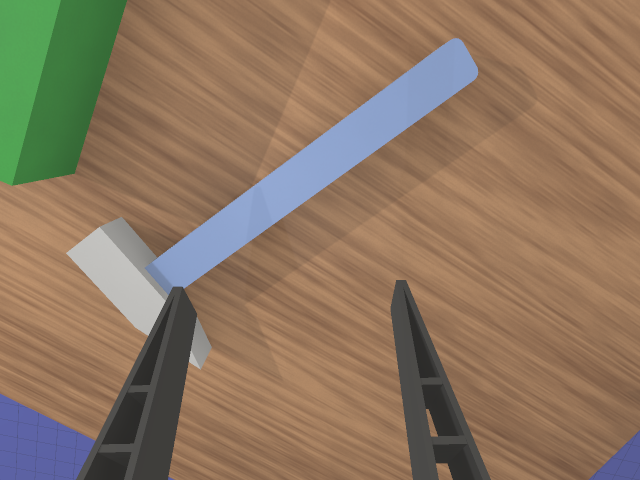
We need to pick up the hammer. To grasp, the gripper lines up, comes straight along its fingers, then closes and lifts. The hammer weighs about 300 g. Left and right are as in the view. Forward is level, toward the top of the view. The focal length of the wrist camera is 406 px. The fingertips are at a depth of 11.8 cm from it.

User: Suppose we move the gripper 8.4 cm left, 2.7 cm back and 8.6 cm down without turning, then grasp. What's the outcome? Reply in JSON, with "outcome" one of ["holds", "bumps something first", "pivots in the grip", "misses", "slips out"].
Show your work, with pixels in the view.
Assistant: Open fingertips: (83, 280) and (198, 276)
Their height above the table: 1.4 cm
Way in: a finger hits the hammer at (197, 278).
Answer: {"outcome": "bumps something first"}

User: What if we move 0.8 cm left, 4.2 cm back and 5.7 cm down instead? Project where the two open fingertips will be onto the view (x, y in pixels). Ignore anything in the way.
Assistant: (219, 334) and (349, 330)

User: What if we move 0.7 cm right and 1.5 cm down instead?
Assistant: (224, 281) and (405, 276)

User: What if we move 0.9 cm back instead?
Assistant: (192, 329) and (391, 323)

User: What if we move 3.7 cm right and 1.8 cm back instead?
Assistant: (317, 356) and (512, 351)

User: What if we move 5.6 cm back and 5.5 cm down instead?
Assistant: (238, 363) and (366, 359)

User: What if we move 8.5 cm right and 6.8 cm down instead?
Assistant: (425, 238) and (556, 234)

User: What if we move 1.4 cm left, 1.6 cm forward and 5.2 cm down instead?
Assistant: (193, 210) and (339, 205)

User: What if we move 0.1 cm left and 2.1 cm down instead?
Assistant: (205, 275) and (378, 270)
